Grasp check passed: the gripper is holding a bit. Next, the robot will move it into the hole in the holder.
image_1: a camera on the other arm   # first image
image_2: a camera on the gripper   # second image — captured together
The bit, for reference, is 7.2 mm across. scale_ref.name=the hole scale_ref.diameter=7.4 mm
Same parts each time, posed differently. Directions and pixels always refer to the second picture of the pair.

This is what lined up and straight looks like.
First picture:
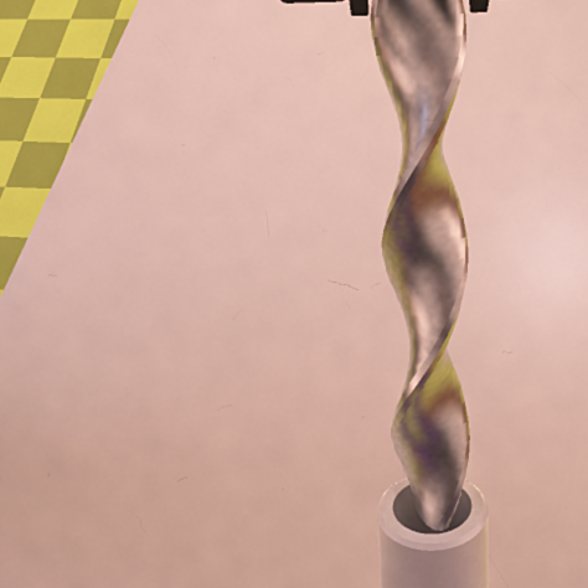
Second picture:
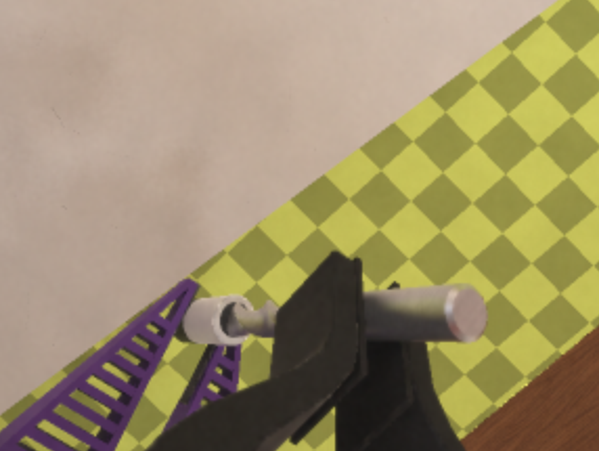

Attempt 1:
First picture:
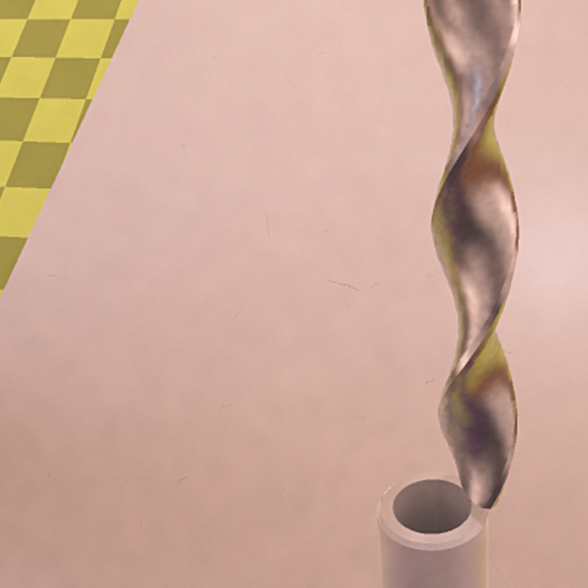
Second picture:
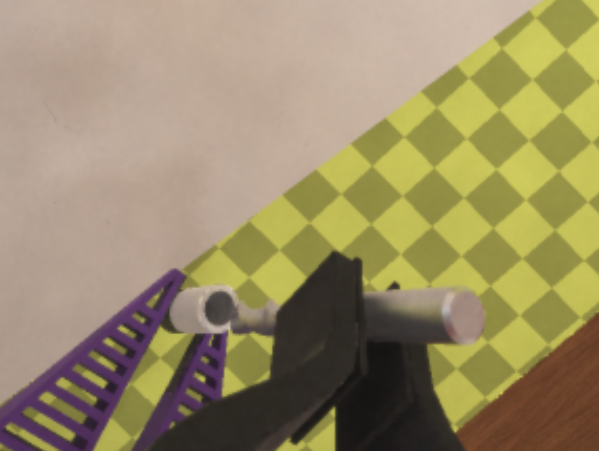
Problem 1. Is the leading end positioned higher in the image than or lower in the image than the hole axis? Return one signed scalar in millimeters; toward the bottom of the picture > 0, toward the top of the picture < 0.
2.1

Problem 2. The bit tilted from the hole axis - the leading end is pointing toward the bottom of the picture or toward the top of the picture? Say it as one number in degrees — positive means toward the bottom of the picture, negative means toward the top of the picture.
0

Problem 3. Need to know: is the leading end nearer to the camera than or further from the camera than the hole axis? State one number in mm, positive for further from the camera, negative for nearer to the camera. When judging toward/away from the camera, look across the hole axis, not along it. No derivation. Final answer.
3.8
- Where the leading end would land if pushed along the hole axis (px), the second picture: (234, 317)

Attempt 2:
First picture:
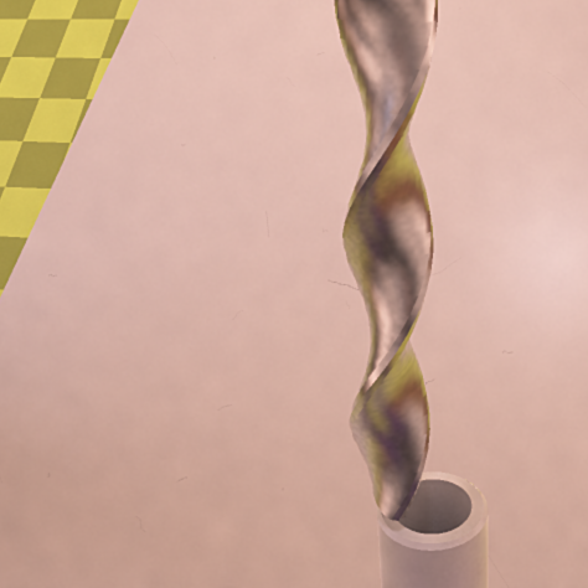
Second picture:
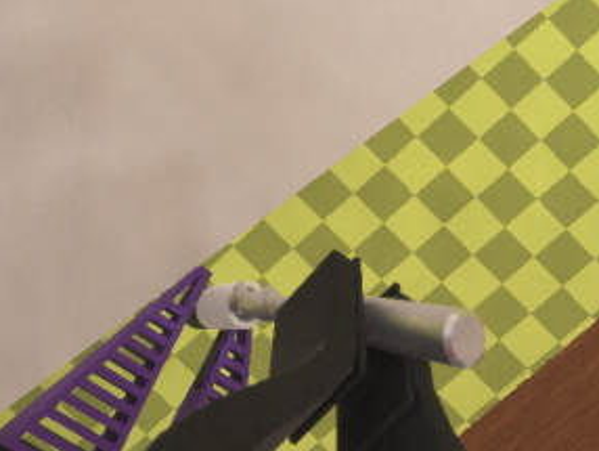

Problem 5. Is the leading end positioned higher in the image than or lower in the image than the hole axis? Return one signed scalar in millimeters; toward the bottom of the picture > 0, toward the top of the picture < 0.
-1.9

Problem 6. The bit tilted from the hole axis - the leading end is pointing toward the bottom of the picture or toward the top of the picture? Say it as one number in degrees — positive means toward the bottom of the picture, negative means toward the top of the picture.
-5

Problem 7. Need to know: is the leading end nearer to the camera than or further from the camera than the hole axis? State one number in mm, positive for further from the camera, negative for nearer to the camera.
-3.4
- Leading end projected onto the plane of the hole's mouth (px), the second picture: (233, 296)

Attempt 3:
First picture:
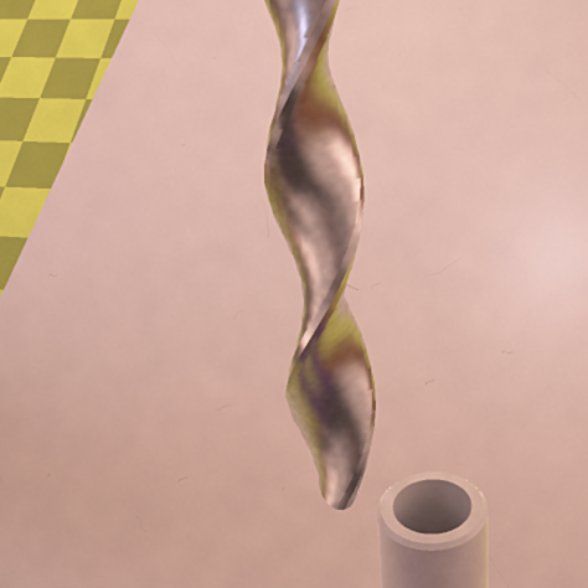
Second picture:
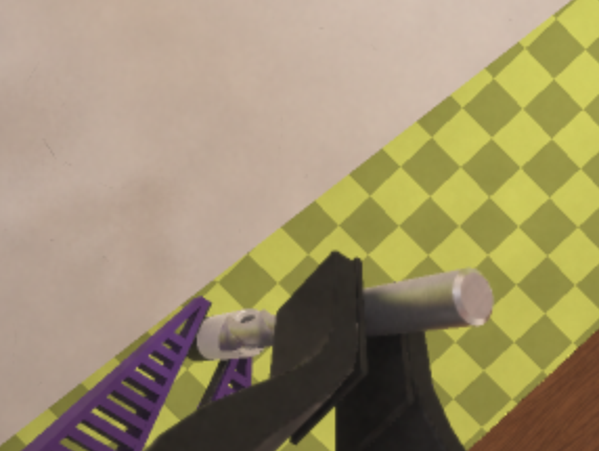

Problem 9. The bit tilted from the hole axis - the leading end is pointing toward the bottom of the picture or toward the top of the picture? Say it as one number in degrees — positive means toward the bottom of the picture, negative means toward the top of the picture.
0

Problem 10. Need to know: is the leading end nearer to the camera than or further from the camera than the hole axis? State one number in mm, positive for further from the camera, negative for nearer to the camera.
-9.3
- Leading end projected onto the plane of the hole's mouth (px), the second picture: (214, 335)
